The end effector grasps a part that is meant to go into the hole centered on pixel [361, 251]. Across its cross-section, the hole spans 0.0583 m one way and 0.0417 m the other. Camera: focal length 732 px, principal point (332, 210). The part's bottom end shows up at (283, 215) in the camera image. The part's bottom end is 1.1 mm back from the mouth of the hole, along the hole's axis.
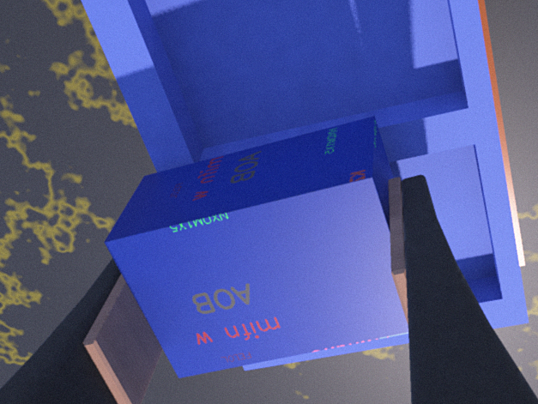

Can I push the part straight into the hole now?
Not yet. Turn the part 3° clockwise, as seen from its rear end. Shift the part 18.0 mm right and 8.5 mm away from the camera. Then slide it straight in.
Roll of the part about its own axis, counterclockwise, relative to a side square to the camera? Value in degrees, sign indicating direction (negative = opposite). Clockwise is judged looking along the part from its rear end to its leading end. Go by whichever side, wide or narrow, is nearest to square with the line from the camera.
31
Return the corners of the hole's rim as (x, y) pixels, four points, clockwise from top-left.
(209, 200), (475, 144), (502, 299), (266, 340)
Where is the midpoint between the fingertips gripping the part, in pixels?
(278, 245)
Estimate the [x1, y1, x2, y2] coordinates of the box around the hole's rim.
[209, 144, 502, 340]
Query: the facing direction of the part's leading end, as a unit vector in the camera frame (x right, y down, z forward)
[0.06, -0.51, 0.86]
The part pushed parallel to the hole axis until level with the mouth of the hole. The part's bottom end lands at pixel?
(283, 213)
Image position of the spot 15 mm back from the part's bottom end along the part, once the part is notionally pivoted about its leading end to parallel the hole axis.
(276, 255)
